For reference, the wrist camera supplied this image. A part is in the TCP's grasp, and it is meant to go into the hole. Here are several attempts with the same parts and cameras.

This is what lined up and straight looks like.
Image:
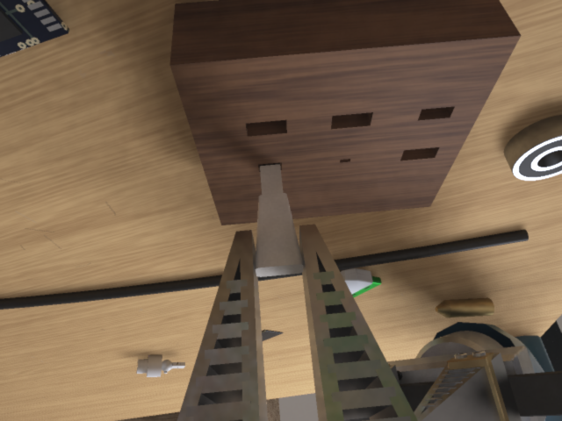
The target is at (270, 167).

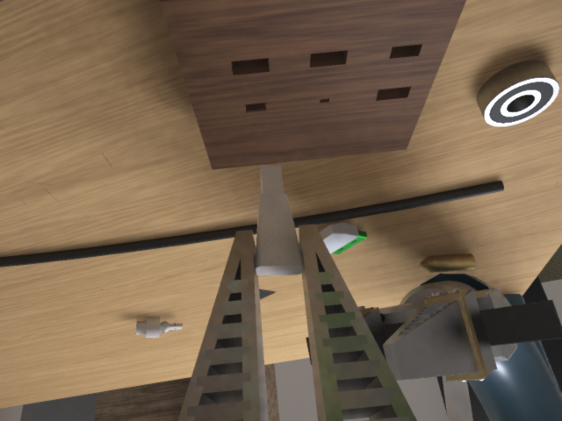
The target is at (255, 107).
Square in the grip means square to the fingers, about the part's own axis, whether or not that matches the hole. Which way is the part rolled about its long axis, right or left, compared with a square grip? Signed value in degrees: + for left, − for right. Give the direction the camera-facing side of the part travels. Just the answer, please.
-11
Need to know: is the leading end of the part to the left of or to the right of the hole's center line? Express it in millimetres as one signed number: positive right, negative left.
2.6
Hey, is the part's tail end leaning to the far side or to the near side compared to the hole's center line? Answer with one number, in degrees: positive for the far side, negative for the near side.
-3
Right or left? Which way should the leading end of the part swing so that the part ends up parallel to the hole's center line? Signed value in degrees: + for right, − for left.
-1
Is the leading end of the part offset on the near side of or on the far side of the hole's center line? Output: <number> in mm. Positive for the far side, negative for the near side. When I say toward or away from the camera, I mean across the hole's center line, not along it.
1.1
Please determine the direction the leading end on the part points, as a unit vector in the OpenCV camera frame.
[-0.09, -0.85, 0.52]

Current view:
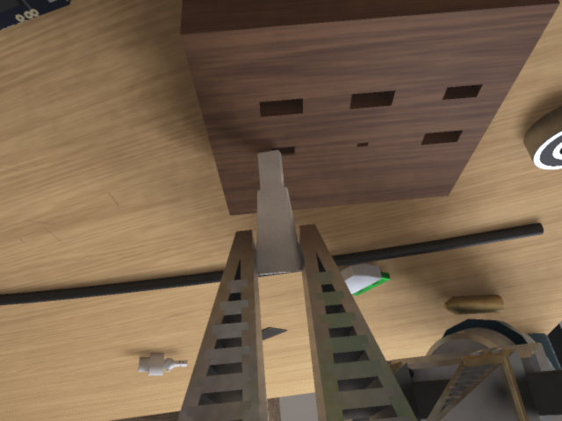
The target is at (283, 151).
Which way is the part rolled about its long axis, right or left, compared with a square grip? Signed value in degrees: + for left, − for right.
14
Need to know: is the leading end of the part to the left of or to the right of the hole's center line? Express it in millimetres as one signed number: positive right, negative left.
-4.0
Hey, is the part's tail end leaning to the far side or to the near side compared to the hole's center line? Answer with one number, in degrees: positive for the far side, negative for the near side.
21
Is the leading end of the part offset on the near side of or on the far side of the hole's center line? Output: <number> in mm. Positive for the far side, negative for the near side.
-1.2
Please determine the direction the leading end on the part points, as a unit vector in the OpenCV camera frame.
[-0.09, -0.98, 0.18]

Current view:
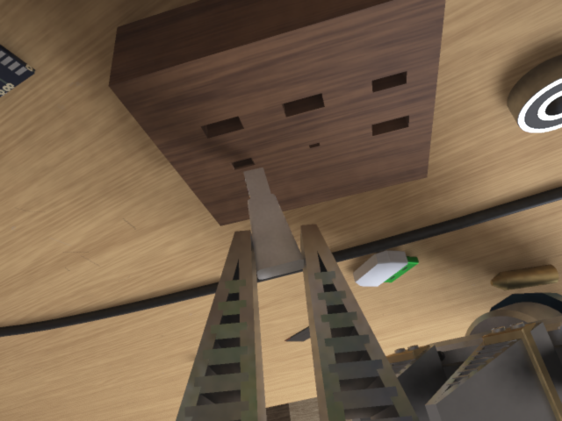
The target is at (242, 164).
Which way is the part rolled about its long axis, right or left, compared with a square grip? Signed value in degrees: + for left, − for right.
0
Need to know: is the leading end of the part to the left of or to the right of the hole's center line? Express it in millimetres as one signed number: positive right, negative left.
3.1
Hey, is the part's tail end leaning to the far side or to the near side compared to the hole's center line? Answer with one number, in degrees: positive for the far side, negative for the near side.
-2
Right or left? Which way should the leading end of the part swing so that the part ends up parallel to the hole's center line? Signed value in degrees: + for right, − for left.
7
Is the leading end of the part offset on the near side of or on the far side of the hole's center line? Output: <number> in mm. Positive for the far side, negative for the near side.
-0.5
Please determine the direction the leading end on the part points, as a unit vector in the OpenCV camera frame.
[-0.25, -0.80, 0.54]

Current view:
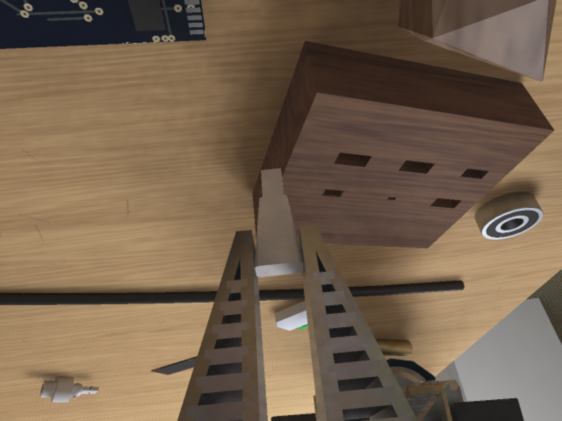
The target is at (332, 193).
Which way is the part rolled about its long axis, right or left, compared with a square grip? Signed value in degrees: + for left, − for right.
3
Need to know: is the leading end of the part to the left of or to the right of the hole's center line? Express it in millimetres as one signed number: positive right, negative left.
-18.4
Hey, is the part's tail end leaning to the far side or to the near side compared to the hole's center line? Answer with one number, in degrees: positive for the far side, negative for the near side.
-1
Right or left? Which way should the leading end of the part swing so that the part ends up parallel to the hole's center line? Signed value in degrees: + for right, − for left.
-1
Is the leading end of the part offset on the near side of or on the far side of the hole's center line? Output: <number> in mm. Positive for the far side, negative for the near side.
-18.7
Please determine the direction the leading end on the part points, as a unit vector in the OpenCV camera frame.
[-0.08, -0.81, 0.59]

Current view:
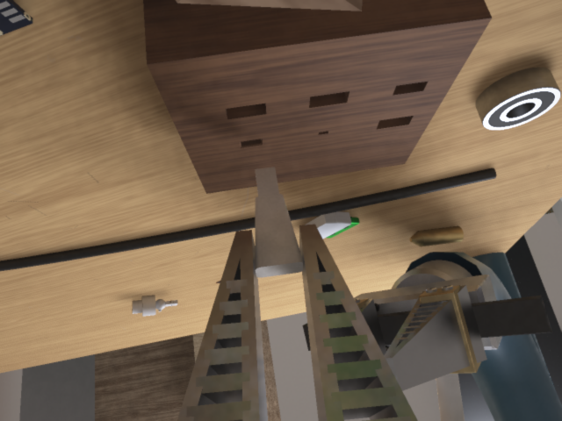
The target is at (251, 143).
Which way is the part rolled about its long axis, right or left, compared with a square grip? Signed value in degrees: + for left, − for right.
-1
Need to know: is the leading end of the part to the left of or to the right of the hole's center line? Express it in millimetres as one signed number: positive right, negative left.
2.9
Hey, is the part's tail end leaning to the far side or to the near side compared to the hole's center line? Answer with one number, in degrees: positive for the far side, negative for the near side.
-13
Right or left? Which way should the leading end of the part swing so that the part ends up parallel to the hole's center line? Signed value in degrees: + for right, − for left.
-1
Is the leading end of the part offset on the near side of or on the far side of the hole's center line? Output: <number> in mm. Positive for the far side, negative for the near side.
0.9
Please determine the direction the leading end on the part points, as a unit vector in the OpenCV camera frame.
[-0.14, -0.82, 0.56]

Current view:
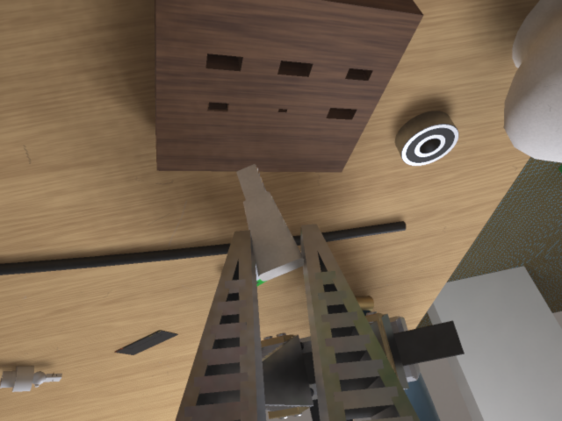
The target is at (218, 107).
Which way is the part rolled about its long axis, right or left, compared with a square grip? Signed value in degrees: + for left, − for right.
13
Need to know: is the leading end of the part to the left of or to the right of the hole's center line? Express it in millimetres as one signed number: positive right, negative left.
5.5
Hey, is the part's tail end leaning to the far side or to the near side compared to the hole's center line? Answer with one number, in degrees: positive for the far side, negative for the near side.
5
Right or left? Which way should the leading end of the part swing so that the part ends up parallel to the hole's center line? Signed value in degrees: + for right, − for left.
7
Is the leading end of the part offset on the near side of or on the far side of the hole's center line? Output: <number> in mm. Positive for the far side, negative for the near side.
0.7
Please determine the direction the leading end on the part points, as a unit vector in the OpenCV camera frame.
[-0.31, -0.82, 0.47]
